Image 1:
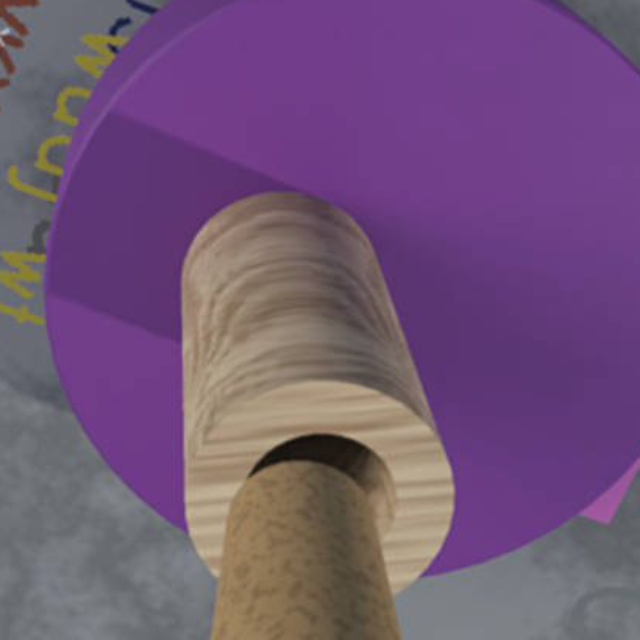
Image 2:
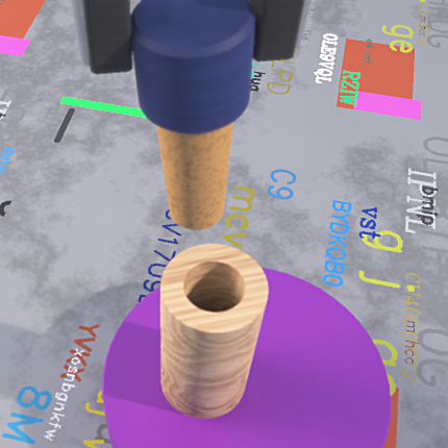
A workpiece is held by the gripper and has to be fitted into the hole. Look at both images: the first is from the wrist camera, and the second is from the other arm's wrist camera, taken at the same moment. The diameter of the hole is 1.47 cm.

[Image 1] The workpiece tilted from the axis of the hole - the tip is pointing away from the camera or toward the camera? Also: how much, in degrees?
away, 1 degree
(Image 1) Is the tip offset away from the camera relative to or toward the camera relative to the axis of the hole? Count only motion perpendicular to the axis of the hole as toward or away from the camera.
toward
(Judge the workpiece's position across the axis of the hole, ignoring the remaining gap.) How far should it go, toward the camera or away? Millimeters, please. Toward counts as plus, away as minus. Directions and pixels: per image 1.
-10 mm
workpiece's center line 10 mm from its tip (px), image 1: (304, 605)
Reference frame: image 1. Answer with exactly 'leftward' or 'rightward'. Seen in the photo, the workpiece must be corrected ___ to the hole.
rightward
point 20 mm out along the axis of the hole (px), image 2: (220, 231)
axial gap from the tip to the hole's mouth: 17 mm
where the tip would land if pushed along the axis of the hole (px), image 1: (283, 416)
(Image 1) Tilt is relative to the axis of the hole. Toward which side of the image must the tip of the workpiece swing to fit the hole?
Left
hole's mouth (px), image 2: (214, 286)
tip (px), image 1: (300, 526)
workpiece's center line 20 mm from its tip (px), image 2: (195, 139)
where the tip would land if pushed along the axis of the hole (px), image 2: (193, 257)
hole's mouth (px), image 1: (319, 502)
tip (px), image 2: (196, 209)
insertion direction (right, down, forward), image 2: [-0.01, 0.54, 0.84]
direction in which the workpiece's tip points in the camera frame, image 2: [0.06, 0.53, 0.84]
